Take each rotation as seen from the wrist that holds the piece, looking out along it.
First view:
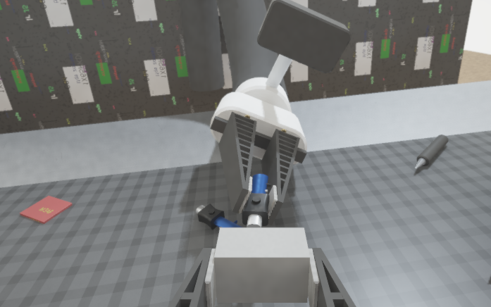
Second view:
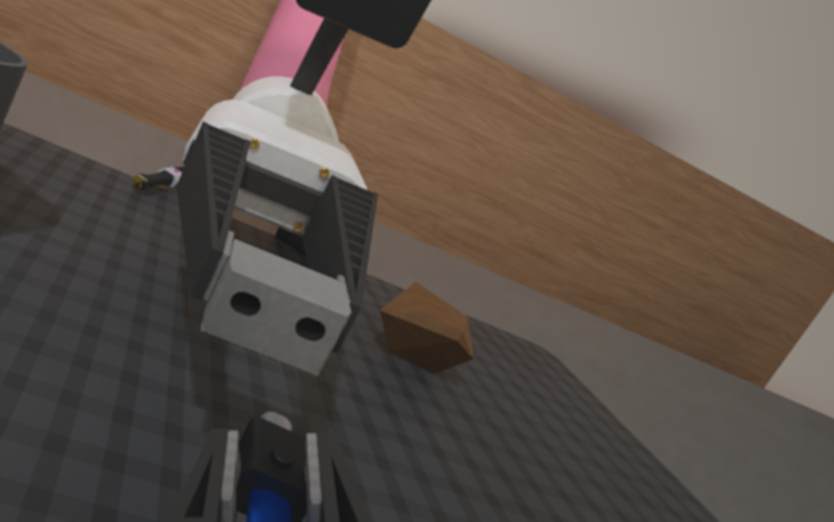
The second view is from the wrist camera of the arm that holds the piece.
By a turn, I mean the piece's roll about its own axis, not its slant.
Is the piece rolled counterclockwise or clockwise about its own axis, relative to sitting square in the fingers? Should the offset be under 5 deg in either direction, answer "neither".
Clockwise
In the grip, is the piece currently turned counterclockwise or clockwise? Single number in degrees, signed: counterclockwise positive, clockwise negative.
-23
